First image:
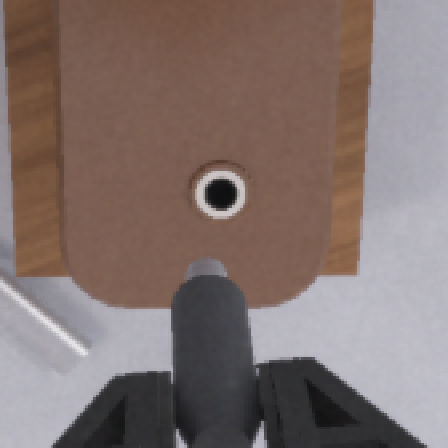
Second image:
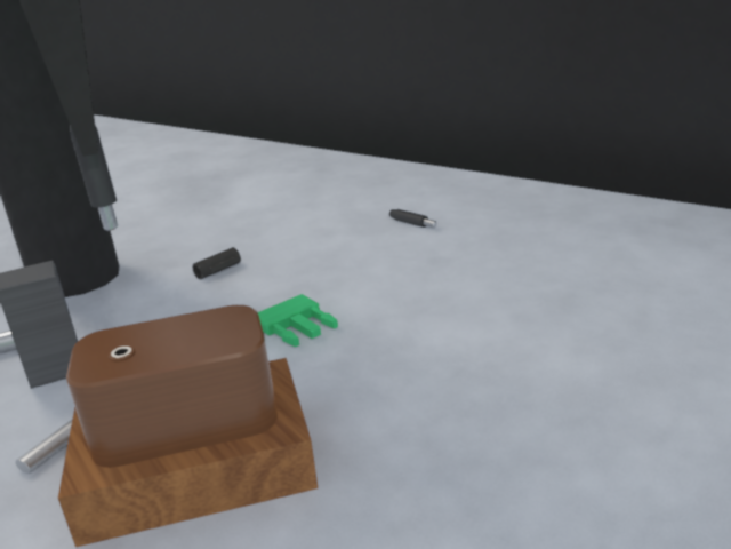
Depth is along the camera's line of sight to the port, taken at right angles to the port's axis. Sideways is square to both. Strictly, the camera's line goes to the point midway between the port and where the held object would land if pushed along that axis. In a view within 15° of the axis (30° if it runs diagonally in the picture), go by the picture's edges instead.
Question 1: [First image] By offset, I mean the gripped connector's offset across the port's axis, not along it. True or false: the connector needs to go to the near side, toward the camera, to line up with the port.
False

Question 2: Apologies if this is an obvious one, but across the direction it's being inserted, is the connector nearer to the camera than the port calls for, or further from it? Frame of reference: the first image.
nearer

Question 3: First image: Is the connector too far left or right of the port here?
left

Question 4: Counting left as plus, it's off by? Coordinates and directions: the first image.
4 mm

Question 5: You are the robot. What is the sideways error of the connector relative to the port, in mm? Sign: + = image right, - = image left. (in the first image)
-4 mm
